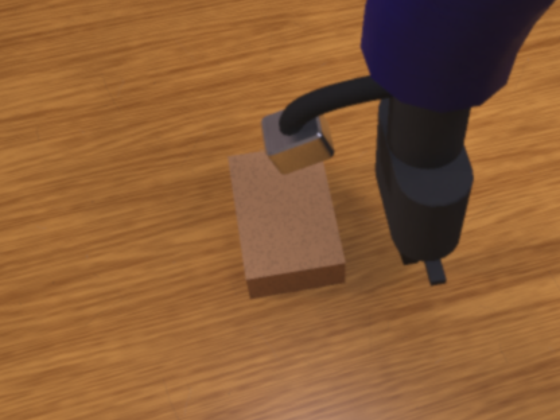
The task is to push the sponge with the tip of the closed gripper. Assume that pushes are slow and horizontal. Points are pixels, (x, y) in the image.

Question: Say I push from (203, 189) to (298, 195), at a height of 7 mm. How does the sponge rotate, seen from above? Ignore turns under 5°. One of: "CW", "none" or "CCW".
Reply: CW
